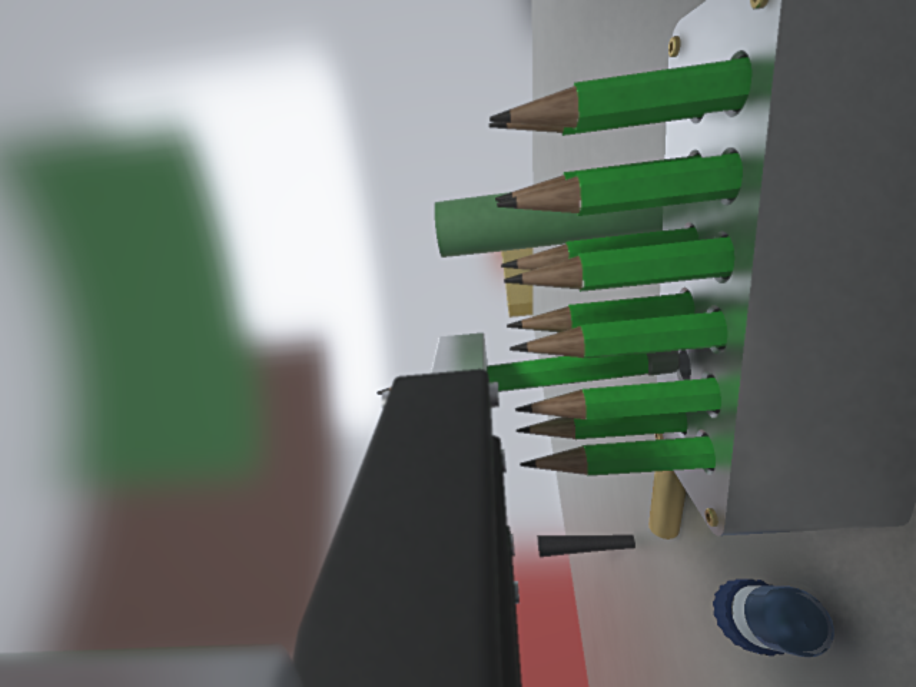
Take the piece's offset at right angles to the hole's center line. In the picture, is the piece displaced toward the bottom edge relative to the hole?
No
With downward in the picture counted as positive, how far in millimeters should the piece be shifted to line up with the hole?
+2.9 mm
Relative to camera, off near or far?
Near
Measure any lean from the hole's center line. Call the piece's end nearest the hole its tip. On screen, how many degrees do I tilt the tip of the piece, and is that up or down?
2°, down
